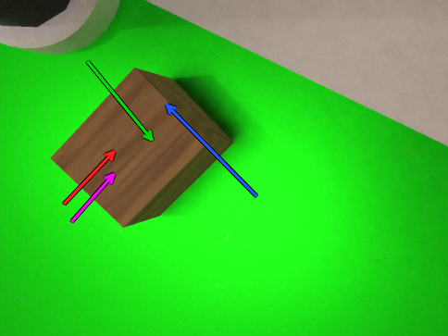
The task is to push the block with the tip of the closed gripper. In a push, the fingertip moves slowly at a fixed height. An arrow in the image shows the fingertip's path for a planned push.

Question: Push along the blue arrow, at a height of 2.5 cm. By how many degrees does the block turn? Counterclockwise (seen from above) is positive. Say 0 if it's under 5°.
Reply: 44
